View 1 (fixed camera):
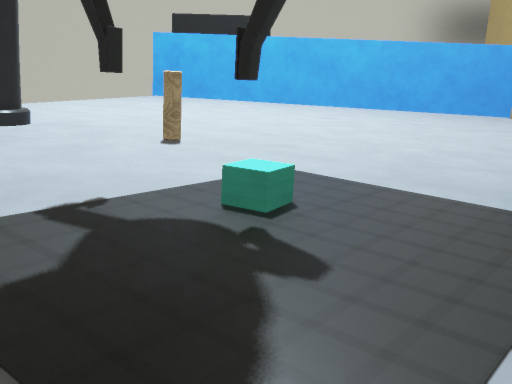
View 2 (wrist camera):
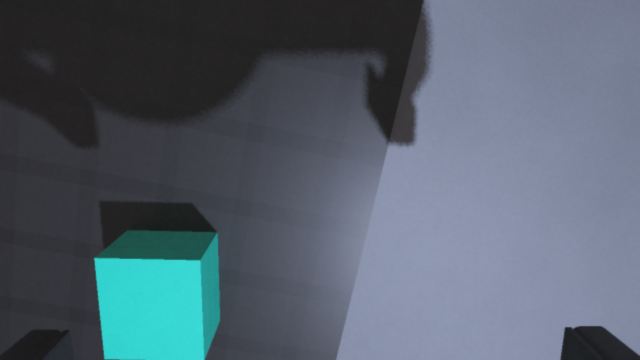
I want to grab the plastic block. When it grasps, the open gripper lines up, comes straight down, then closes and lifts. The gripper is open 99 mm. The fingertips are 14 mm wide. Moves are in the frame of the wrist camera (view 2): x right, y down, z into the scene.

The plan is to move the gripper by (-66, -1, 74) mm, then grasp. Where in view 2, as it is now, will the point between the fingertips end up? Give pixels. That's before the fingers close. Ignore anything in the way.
(139, 275)

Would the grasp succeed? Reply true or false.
true
